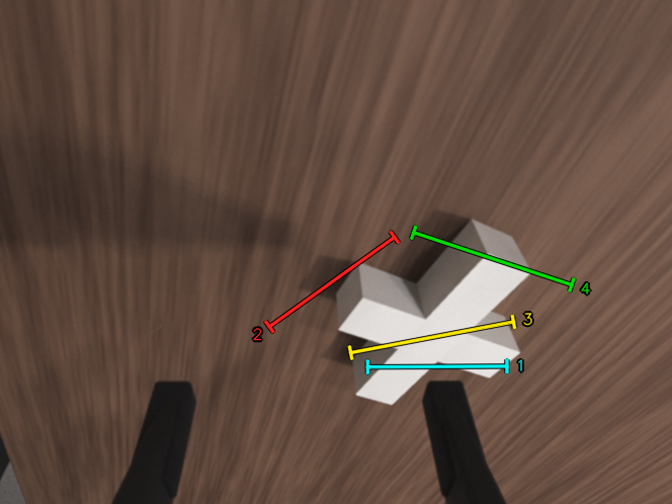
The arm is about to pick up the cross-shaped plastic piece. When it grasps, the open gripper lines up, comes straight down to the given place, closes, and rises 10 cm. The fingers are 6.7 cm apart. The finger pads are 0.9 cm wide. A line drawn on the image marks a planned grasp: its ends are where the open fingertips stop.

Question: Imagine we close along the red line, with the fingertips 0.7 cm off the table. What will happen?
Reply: A finger catches its edge, and pushes it aside.
